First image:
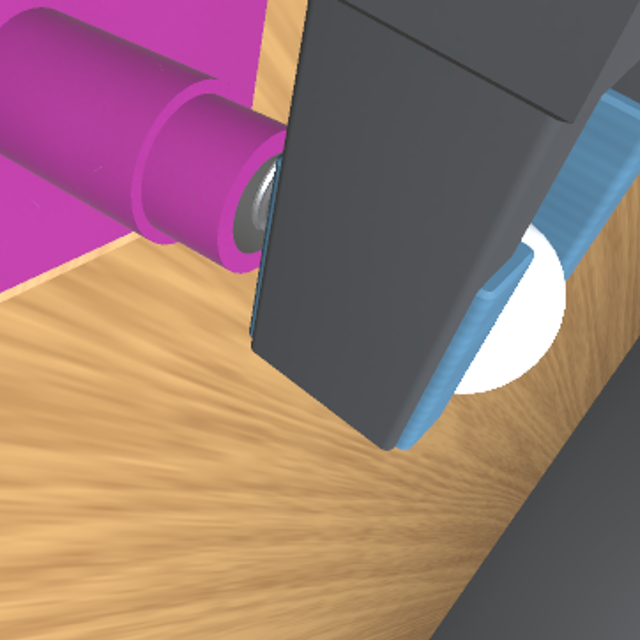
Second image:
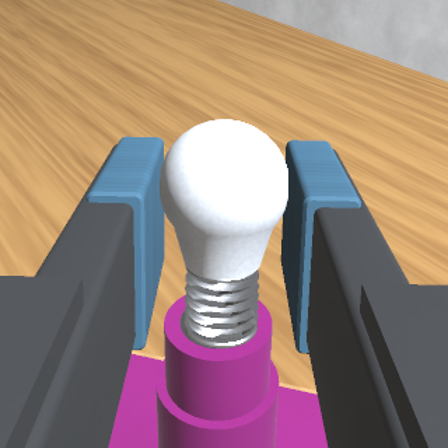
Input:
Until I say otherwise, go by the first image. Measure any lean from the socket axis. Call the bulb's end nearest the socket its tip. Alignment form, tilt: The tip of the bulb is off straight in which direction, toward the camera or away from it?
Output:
The tip is off straight by 6° toward the camera.
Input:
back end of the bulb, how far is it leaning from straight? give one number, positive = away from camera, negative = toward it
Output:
+6°
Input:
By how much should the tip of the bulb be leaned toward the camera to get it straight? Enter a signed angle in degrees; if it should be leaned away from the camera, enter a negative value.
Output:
-6°
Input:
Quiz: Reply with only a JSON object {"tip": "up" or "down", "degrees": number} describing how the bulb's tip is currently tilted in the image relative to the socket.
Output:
{"tip": "up", "degrees": 7}
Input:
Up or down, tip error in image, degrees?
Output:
Up 7°
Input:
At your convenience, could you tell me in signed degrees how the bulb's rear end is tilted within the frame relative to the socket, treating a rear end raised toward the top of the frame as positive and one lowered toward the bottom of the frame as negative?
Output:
-7°
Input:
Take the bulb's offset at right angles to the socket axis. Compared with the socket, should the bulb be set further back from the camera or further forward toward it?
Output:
Further back
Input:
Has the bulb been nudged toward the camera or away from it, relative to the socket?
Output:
Toward it
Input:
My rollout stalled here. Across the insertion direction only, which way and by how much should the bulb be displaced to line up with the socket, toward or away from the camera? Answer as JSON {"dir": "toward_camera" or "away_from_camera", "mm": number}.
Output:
{"dir": "away_from_camera", "mm": 4.6}
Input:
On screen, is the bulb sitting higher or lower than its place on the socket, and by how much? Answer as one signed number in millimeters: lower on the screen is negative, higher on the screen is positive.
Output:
+3.5 mm
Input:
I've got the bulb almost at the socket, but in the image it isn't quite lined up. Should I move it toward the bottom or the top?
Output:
bottom
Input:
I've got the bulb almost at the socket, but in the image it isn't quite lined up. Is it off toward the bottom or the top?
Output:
top
